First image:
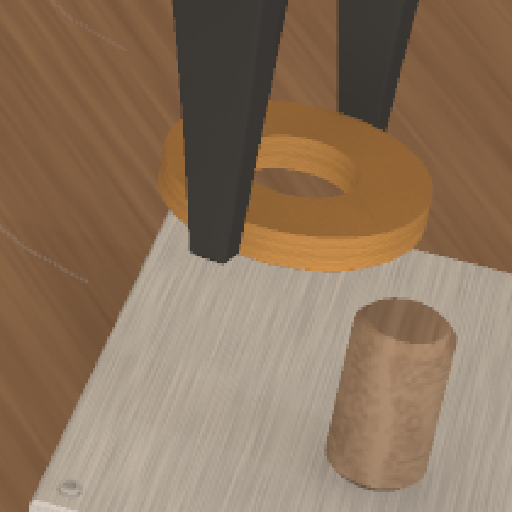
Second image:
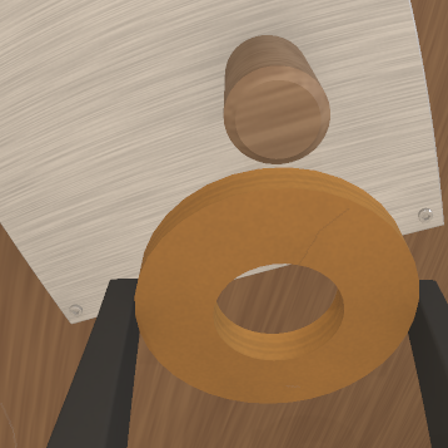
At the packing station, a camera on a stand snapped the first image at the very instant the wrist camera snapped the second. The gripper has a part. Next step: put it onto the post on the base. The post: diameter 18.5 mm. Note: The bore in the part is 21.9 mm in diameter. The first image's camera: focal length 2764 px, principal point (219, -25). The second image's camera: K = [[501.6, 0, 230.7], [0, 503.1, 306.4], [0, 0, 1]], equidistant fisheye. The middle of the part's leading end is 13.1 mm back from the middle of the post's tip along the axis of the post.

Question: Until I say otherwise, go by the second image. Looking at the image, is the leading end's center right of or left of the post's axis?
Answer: Left
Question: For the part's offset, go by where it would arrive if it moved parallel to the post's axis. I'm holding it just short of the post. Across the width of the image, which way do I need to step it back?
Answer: To the right.
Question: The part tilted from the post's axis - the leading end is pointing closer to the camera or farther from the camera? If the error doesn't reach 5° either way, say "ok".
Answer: ok
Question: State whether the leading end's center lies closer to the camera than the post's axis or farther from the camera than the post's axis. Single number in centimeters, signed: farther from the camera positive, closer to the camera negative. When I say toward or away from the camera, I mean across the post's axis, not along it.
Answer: 2.6
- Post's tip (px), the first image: (407, 320)
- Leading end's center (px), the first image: (292, 199)
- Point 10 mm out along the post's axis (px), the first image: (418, 272)
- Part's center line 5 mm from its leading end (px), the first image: (296, 175)
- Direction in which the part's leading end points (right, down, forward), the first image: [-0.16, 0.89, 0.42]
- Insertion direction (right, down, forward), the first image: [-0.17, 0.89, 0.42]
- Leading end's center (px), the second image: (276, 289)
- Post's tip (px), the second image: (278, 120)
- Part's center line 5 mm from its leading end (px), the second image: (278, 309)
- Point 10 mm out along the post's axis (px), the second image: (283, 143)
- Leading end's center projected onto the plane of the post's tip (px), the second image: (271, 247)
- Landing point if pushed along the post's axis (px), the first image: (279, 262)
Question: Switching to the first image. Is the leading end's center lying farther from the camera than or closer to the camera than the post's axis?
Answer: Farther
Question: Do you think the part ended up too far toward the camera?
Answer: No
